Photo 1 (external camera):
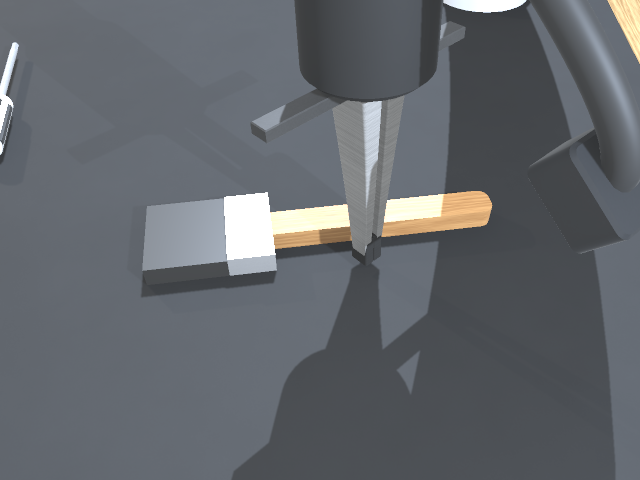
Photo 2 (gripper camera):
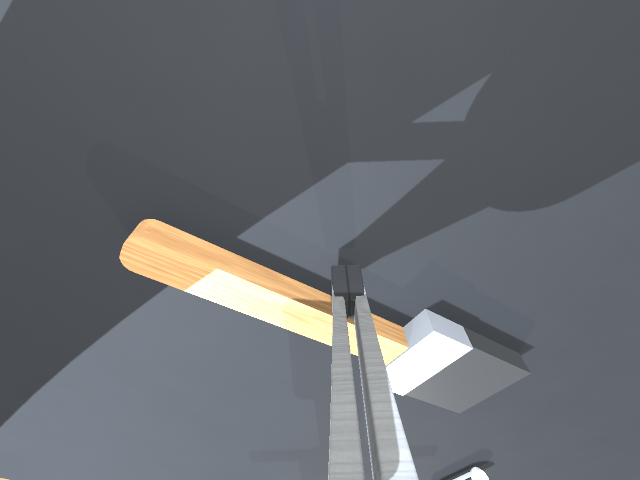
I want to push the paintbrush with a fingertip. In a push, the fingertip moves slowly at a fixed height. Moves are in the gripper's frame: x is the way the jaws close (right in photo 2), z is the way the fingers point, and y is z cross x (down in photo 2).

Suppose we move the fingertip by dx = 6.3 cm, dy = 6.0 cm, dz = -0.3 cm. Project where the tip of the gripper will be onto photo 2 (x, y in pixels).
(462, 355)

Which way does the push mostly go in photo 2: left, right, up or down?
right

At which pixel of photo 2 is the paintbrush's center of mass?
(385, 343)

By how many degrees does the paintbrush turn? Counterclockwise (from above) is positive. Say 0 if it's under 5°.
-13

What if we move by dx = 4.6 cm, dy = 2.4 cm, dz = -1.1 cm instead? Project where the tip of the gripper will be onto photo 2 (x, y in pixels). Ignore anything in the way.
(451, 328)

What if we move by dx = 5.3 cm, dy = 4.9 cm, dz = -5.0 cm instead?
(489, 450)
